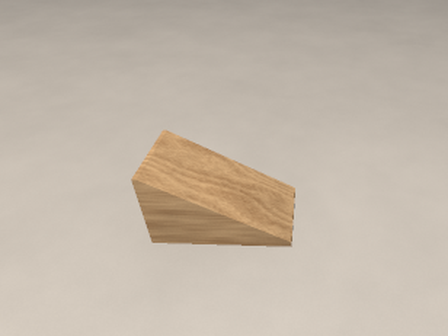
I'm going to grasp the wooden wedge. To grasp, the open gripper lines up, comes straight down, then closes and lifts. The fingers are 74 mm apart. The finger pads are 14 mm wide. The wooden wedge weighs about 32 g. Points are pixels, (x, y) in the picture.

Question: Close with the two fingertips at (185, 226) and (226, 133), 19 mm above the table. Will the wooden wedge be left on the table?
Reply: No
